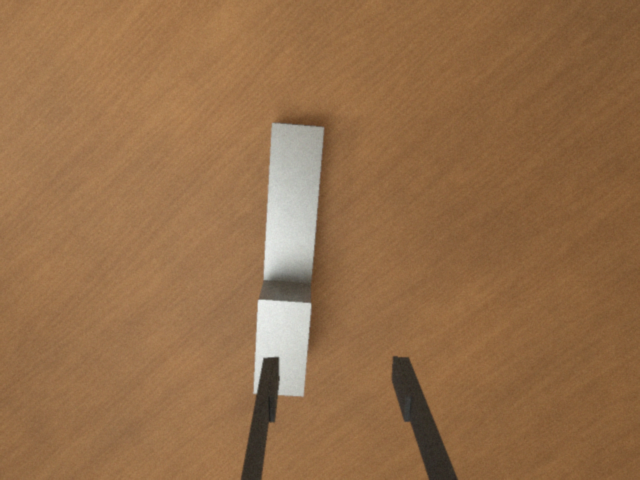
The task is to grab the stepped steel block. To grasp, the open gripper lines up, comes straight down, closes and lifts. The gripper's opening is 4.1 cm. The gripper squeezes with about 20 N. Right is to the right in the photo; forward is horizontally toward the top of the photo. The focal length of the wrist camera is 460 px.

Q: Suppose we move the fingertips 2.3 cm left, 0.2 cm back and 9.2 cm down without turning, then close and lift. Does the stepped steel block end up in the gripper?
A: Yes.
